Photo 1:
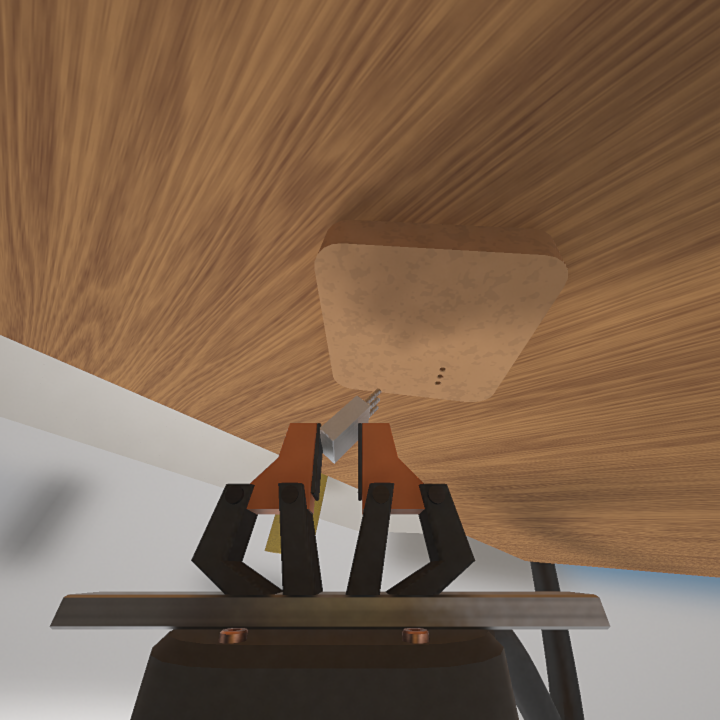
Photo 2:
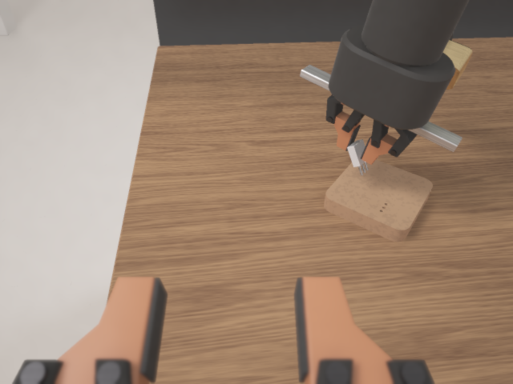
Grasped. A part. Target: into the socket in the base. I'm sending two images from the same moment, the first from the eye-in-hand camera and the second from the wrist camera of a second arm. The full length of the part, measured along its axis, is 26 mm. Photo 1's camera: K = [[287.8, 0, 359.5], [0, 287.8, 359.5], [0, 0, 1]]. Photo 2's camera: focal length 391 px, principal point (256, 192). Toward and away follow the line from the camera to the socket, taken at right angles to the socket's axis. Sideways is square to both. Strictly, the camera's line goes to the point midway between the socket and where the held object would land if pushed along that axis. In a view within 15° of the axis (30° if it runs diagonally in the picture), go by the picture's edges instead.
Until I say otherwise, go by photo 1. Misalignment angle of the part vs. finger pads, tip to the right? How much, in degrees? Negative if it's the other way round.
42
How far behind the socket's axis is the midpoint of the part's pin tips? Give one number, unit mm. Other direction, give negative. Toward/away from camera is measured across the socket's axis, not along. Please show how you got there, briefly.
Photo 1: tip at (378, 398), socket at (440, 376)
Photo 2: tip at (364, 172), socket at (383, 207)
Let g be the gap along the axis, d the offset away from photo 1's camera, and s the offset to the right in photo 1
s ≈ -23.7 mm
In photo 1 it looks 8.0 mm out along the axis: 0.82 g + 0.57 d + 0.07 s = 8.0
In photo 2 it looks 22.9 mm out along the axis: 0.76 g - 0.65 d - 0.06 s = 22.9
Solving: g = 19.2 mm, d = -10.6 mm
=> -10.6
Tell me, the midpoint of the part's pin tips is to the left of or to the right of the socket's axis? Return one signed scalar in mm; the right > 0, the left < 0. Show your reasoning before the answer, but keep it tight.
Tip at (378, 398), socket at (440, 376)
Gap along the axis ≈ 19.1 mm
Pushed straight in, it lands at (383, 358)
Its miss has a component of 57.9 px to the left
Scale that way ≈ 2.44 px/mm
Offset = 57.9 / 2.44 = 23.7 mm
=> -23.7
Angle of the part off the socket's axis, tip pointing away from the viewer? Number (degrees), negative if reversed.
11
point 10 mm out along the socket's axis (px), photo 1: (440, 397)
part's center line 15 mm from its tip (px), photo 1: (350, 425)
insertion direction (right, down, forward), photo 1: [0.15, -0.78, 0.60]
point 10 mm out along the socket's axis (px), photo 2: (386, 198)
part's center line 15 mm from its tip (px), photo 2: (359, 155)
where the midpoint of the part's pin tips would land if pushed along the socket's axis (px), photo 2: (360, 190)
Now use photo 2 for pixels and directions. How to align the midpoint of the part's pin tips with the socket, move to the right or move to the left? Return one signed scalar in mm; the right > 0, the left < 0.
22.0
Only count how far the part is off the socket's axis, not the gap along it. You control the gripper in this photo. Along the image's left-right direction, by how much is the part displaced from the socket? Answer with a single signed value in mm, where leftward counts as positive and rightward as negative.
+22.0 mm
